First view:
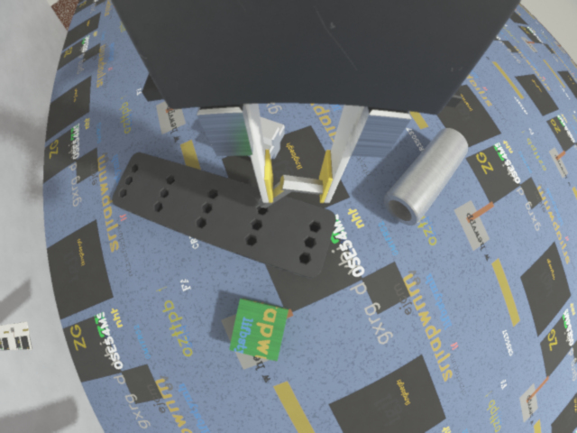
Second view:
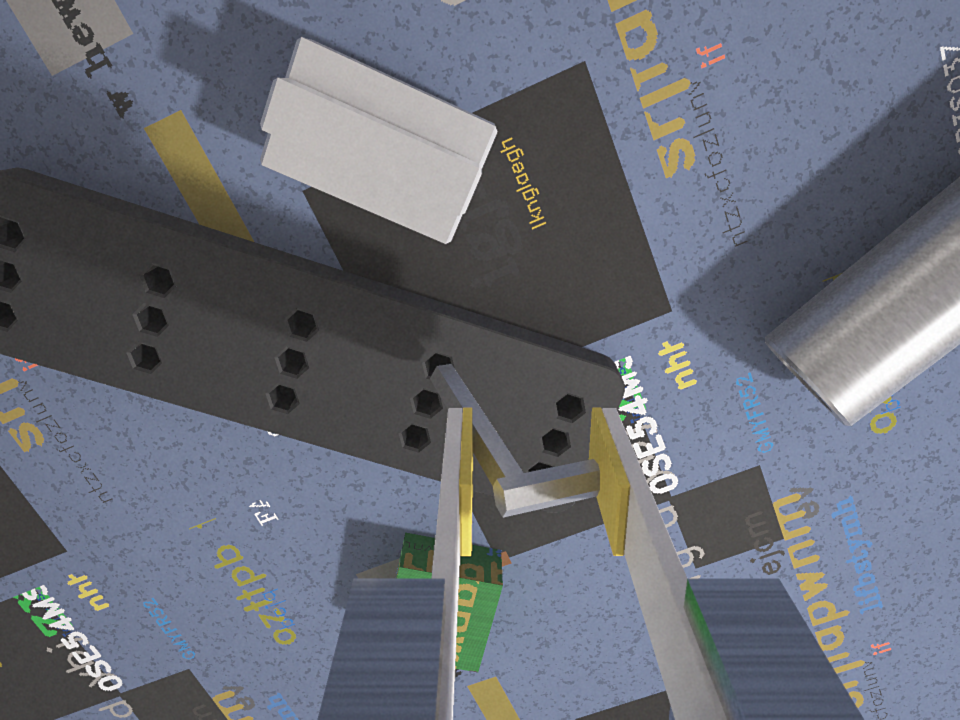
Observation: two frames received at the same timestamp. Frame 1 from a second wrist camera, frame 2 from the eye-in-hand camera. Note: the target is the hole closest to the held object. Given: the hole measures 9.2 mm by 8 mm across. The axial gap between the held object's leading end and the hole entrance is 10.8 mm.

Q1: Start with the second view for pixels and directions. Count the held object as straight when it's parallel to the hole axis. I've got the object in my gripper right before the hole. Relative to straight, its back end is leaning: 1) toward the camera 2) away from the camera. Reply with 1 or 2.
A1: 2
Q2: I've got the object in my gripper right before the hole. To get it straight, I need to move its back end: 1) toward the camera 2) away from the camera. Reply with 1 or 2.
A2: 1
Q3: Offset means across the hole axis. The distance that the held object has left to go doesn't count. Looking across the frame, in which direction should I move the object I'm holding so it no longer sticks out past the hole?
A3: To the left.
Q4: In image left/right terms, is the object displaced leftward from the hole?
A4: No
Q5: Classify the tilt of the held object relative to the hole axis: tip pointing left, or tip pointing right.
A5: Left
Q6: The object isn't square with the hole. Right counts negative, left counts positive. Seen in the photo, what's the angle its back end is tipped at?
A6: -20°
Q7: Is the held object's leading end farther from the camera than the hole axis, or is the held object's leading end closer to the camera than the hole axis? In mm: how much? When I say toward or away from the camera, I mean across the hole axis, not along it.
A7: Closer, 2 mm
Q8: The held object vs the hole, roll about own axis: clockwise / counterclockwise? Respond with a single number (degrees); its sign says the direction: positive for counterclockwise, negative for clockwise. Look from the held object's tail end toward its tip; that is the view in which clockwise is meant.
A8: 19
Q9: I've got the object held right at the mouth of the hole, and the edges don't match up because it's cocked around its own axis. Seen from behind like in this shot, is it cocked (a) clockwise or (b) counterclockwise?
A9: b
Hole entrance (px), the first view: x=261, y=209
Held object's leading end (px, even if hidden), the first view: x=263, y=202
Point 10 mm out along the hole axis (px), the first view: x=260, y=205
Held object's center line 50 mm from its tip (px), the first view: x=285, y=186
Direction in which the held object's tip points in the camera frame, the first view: [-0.37, 0.13, 0.92]
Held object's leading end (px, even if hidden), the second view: x=443, y=375
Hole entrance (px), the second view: x=438, y=367
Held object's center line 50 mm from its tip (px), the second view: x=505, y=475
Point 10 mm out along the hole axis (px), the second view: x=436, y=380
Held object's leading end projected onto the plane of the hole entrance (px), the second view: x=445, y=361
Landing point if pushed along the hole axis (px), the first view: x=264, y=207
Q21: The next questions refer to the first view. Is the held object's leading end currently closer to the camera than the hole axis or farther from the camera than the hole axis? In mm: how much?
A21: Farther, 1 mm
